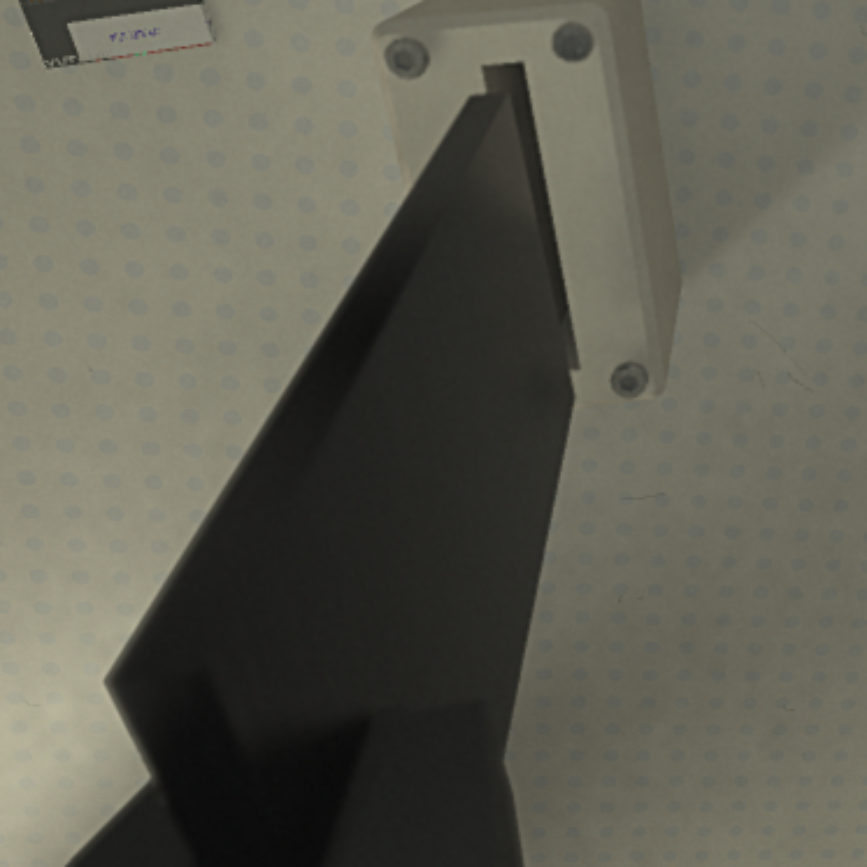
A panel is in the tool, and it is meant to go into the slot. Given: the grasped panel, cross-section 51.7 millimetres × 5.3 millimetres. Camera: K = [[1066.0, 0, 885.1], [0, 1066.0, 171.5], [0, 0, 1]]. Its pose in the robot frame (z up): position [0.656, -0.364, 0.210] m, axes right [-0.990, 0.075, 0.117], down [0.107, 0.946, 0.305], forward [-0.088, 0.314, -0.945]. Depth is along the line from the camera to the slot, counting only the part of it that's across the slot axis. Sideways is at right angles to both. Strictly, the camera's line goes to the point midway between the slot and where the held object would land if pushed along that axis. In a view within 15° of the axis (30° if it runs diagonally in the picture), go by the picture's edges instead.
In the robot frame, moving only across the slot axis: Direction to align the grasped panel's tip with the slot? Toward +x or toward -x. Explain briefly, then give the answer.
Move to the right ≈ -1.2 mm, along [-0.81, 0.58, 0.00]
Move away from the viewer ≈ 0.2 mm, along [0.58, 0.81, 0.00]
x: -1.2 × -0.81 + 0.2 × 0.58 = 1.1 mm
Answer: +x

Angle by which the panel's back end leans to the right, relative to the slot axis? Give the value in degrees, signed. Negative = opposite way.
+4

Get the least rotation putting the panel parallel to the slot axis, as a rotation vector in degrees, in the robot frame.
[6, 1, 0]

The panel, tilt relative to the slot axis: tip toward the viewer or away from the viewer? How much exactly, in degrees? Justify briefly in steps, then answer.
Tip at (526, 255)
50 mm back along its center line: (452, 473)
If it were straight, that would be at (430, 436)
The difference has a component of 28.2 px away from the viewer
At about 8.4 px/mm, that's 28.2 / 8.4 = 3.4 mm
Its back end leans asin(3.4 / 50) = 4° that way, so its tip points toward the viewer
Answer: Toward, 4 deg

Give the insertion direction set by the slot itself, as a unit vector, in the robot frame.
[0.00, 0.00, -1.00]
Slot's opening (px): (533, 225)
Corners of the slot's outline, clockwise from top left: (481, 65), (523, 61), (581, 369), (542, 374)
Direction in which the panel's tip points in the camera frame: [-0.15, -0.40, 0.91]
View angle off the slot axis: 23 deg
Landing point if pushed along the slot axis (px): (541, 227)
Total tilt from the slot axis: 6 deg
